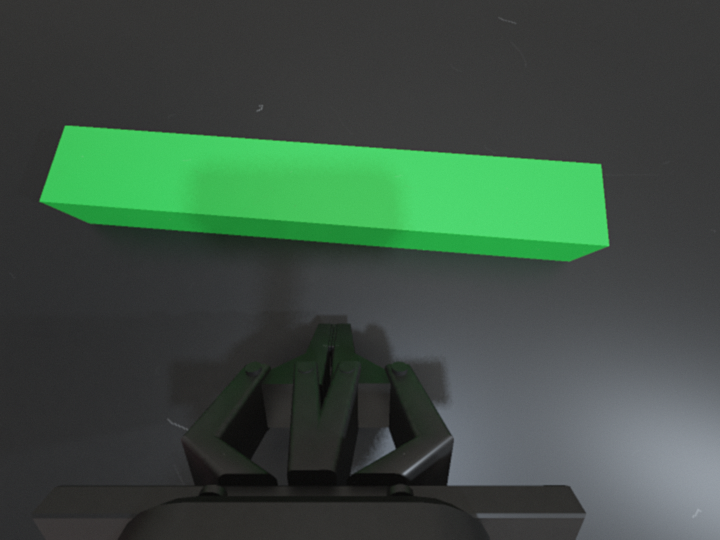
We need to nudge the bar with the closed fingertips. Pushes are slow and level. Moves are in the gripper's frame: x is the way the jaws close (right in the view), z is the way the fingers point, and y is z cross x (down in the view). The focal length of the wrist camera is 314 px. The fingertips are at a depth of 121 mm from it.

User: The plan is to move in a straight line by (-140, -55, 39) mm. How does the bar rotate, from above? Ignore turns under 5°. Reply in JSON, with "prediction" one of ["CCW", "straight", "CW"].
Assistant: {"prediction": "straight"}
